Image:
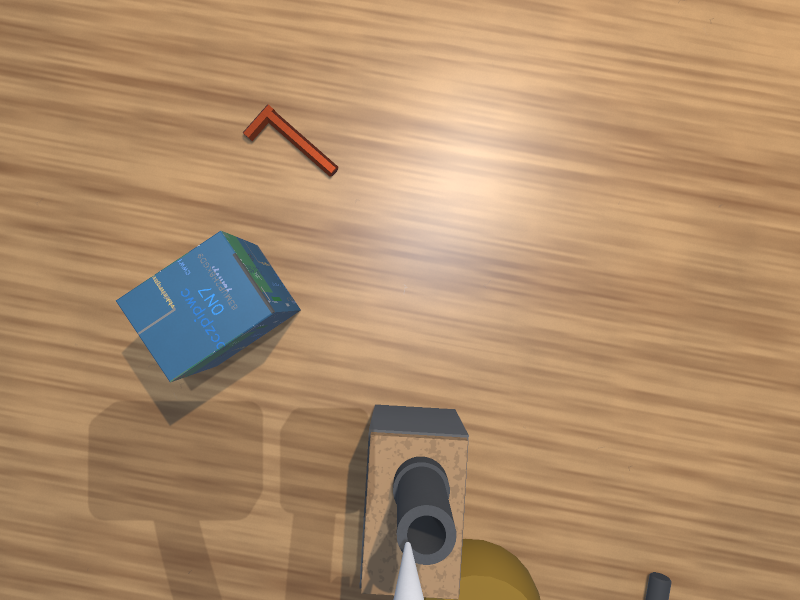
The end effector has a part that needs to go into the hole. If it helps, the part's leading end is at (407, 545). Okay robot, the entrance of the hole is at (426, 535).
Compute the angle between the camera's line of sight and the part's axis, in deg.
24°
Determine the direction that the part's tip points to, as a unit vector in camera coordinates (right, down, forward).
[0.01, 0.00, 1.00]
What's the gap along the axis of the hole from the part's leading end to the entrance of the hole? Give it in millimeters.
10 mm
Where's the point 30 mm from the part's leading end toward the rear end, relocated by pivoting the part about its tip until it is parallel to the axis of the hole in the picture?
(409, 587)
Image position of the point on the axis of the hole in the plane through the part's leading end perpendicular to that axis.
(427, 546)
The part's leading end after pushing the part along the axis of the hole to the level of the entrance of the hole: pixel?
(407, 533)
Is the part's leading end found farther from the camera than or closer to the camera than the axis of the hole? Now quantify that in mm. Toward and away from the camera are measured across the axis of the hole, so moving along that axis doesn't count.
Closer, 1 mm
